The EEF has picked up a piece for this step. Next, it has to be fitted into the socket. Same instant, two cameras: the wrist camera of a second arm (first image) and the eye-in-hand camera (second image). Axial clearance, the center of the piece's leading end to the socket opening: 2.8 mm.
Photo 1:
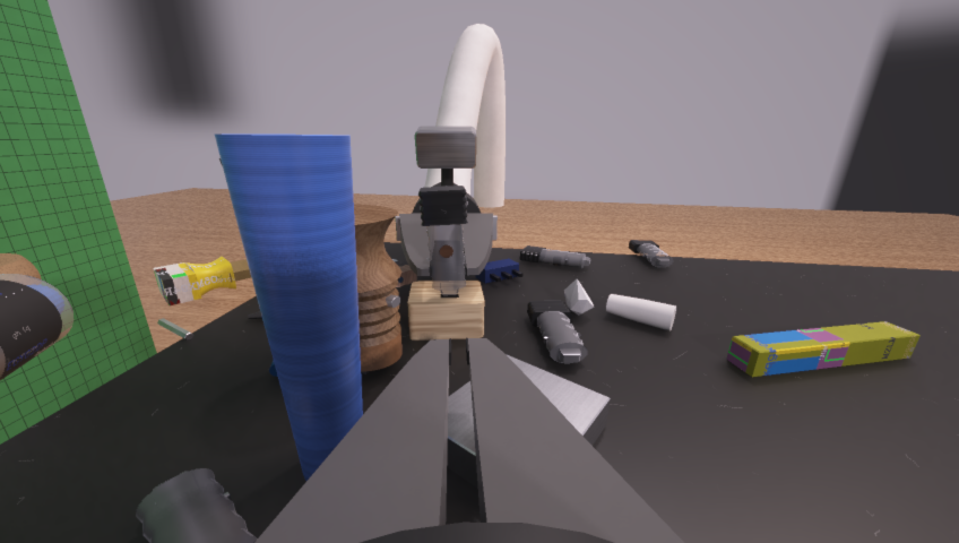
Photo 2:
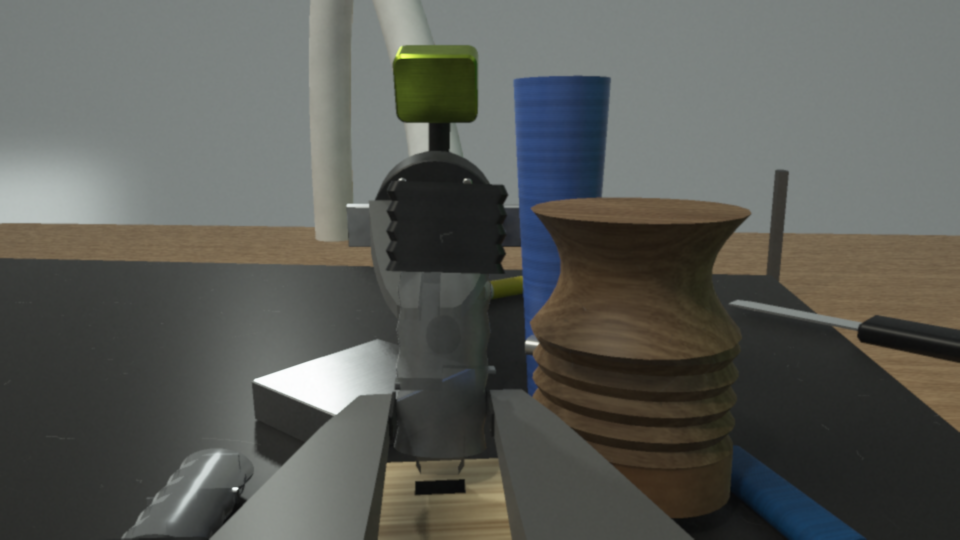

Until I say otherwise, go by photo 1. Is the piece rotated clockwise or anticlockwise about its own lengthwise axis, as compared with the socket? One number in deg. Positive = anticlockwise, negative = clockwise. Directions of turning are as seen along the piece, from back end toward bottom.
0.0
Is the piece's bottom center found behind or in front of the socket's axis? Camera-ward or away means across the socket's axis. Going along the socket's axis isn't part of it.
in front
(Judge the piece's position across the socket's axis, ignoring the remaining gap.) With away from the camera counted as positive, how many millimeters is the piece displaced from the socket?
-2.7 mm
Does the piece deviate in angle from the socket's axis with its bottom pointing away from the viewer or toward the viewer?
away
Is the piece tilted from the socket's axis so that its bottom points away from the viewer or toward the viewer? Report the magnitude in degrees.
away, 6.1°
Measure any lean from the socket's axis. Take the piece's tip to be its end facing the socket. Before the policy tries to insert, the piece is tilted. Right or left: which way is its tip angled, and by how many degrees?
Right, 2.9 degrees
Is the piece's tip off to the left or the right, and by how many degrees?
The right, 2.9°
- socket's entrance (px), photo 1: (449, 295)
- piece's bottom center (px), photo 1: (449, 293)
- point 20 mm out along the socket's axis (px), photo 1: (449, 267)
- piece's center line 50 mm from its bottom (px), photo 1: (444, 220)
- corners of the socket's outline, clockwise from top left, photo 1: (440, 294), (458, 293), (459, 297), (440, 298)
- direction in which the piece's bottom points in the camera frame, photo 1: [0.03, 0.90, 0.44]
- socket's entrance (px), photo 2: (440, 487)
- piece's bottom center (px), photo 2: (439, 470)
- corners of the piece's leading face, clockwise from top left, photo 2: (421, 466), (457, 467), (458, 474), (420, 474)
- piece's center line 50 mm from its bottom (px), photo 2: (445, 265)
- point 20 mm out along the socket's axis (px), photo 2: (438, 409)
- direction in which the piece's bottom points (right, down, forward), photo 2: [-0.03, 0.99, 0.11]
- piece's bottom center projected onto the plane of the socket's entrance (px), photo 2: (439, 481)
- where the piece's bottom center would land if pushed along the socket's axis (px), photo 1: (449, 297)
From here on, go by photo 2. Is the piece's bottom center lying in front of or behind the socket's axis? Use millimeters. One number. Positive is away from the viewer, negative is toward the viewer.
+2.7
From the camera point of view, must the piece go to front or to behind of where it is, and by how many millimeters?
To front, 2.7 mm
